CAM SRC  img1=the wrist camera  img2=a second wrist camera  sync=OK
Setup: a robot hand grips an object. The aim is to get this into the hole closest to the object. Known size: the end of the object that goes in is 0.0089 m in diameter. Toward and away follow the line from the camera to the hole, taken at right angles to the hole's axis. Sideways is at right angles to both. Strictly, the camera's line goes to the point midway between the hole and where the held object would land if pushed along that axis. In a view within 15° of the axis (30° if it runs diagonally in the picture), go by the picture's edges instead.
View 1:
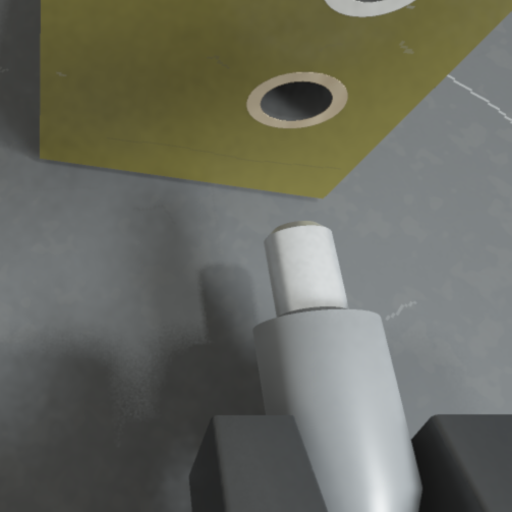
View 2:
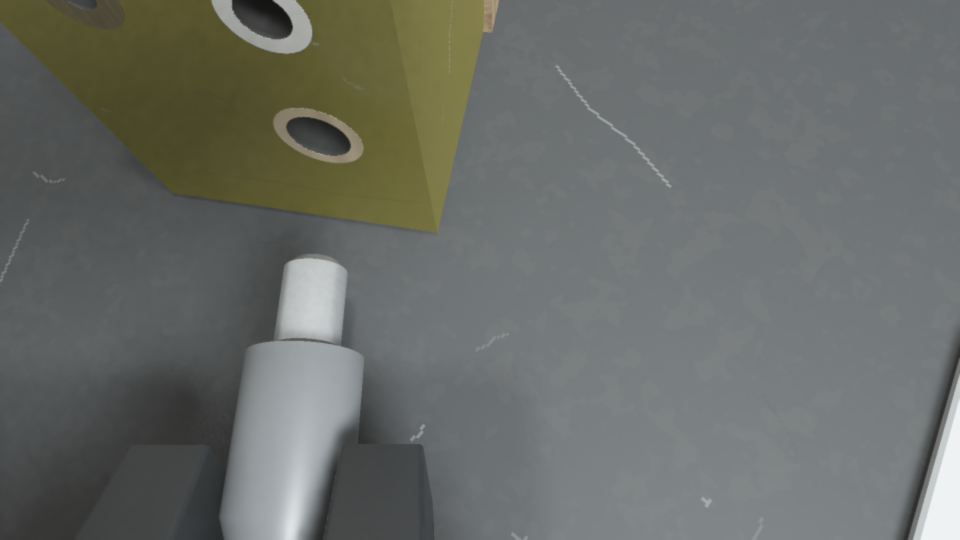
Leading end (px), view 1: (295, 229)
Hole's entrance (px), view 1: (295, 101)
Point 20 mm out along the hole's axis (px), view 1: (295, 227)
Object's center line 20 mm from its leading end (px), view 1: (323, 370)
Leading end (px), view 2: (317, 262)
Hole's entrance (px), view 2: (318, 137)
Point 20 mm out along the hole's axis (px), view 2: (277, 260)
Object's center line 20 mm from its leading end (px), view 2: (300, 401)
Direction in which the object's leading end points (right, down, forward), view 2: [0.00, -0.92, 0.39]
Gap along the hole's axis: 16.9 mm
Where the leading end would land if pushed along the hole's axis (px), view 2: (347, 165)
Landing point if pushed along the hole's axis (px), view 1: (295, 130)
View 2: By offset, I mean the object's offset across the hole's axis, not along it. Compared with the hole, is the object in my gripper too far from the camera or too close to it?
It's too far from the camera.
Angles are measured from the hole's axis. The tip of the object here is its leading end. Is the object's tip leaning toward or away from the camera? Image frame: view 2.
It's leaning away from the camera.
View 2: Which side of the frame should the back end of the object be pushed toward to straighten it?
Left
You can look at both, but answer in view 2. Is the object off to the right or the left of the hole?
It's off to the right.
